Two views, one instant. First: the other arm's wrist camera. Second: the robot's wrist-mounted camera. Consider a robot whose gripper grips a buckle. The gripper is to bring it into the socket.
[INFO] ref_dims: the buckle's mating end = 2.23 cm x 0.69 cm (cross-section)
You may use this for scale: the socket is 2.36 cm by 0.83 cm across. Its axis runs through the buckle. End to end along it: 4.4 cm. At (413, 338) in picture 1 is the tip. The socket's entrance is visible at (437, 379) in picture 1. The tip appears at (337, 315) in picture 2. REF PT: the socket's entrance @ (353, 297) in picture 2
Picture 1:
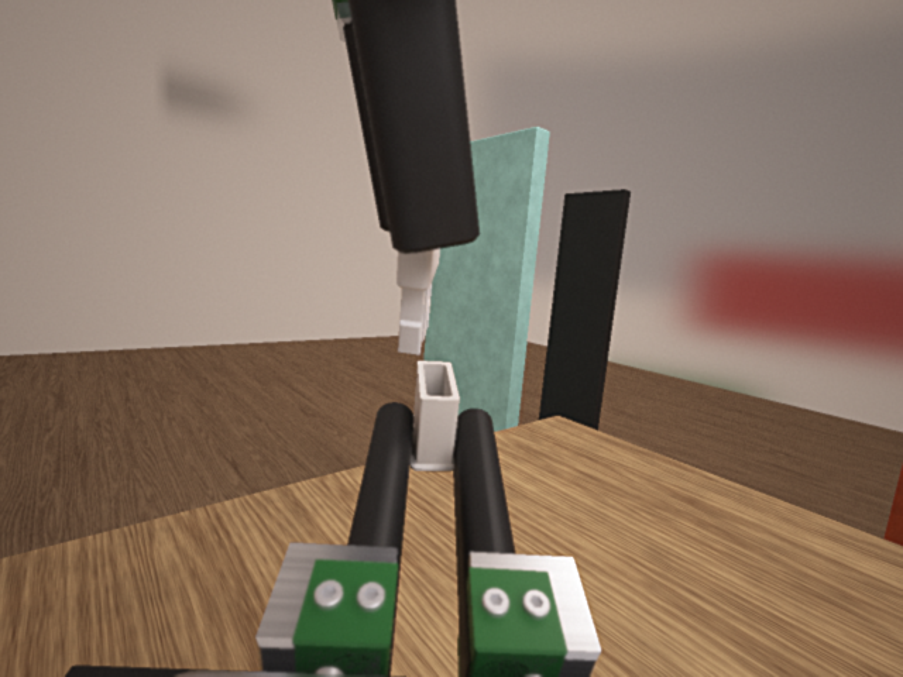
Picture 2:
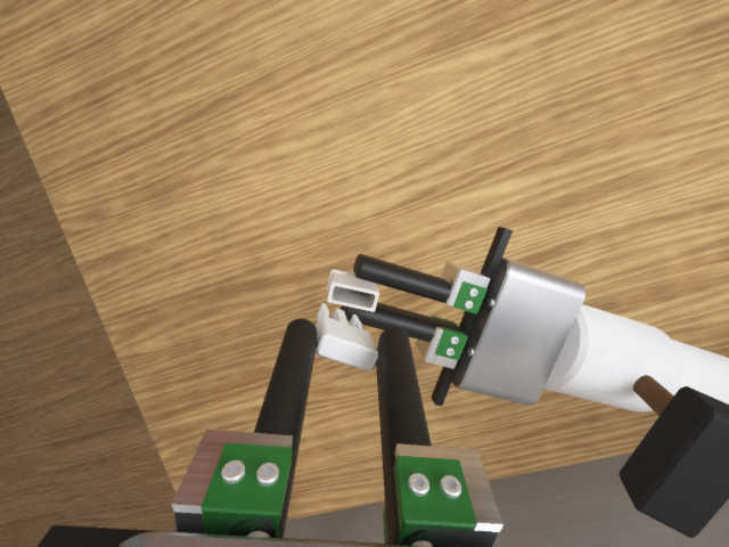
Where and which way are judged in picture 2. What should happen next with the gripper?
Tilt the buckle's back end 7° left and 2° towards the camera, pivoting on its tip. Roll it 10° counterclockwise, as seen from its back end. Move the buckle 9.0 mm right and 6.1 mm towards the camera. Then push it straight in.
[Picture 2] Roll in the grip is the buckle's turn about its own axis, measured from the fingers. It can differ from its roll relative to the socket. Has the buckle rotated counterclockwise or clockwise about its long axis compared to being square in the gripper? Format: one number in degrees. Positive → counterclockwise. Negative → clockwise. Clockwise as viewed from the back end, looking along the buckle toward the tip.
-17
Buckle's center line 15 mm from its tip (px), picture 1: (416, 297)
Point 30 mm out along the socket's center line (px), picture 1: (445, 291)
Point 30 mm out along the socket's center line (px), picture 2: (355, 315)
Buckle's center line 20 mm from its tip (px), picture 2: (341, 330)
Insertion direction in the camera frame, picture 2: [-0.06, -0.21, 0.97]
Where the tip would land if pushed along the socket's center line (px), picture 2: (337, 308)
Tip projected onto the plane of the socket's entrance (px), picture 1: (411, 368)
